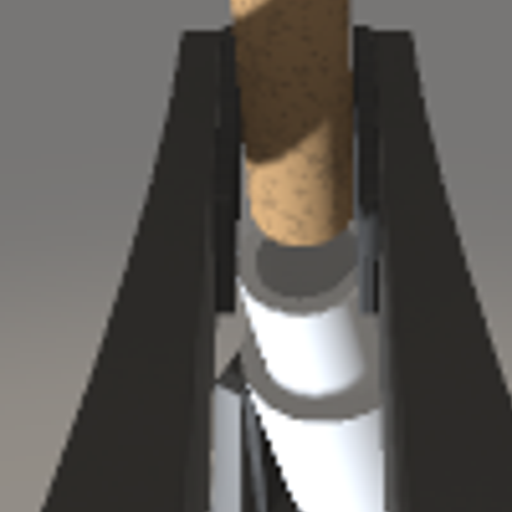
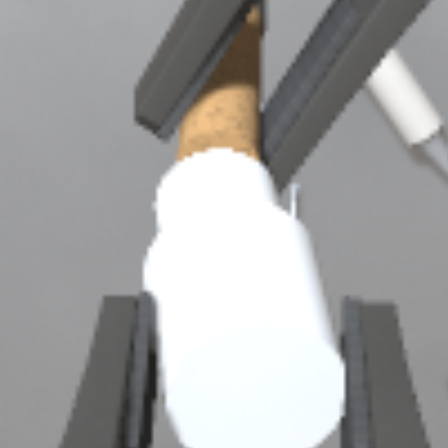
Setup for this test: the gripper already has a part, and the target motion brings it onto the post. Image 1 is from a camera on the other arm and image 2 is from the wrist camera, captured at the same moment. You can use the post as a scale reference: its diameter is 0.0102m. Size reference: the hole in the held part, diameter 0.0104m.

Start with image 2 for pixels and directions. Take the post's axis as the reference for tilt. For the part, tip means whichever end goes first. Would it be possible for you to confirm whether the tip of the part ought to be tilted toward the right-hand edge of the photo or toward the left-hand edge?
It ought to be tilted toward the right-hand edge.

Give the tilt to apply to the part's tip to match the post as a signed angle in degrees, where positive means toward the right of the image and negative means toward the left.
+8°

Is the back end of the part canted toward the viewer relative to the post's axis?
no

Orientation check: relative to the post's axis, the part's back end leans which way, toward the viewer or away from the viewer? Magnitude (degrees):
away, 3 degrees

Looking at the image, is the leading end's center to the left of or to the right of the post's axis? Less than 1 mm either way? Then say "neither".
neither
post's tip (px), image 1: [303, 203]
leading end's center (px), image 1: [306, 255]
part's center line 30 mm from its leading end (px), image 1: [357, 426]
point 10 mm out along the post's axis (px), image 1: [307, 266]
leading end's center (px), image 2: [216, 201]
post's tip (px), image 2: [218, 168]
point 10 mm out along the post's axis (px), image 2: [215, 209]
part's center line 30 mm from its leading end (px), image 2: [249, 356]
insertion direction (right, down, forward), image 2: [-0.01, -0.55, 0.83]
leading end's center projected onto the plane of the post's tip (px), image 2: [218, 168]
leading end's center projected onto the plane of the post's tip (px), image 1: [302, 203]

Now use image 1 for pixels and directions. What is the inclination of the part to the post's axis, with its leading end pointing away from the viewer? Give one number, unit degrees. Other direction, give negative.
2
